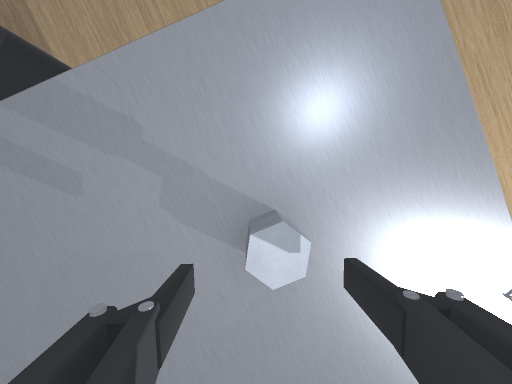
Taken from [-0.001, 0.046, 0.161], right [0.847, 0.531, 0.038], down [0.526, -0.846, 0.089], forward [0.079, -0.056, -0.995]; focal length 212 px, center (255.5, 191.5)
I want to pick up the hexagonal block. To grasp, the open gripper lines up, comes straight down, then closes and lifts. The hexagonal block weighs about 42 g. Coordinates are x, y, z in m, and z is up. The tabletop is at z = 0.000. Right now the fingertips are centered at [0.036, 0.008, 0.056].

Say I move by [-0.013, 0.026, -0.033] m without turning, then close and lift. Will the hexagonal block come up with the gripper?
No

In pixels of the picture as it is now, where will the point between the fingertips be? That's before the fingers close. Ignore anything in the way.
[268, 209]

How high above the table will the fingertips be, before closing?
0.023 m

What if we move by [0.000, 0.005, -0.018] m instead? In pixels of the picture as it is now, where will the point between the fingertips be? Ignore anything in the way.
[271, 254]

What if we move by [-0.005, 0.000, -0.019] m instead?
[260, 256]

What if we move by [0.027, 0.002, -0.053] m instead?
[294, 257]

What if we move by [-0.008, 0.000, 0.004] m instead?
[256, 271]

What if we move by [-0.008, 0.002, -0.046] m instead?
[254, 237]

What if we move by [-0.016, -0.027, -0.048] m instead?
[224, 263]
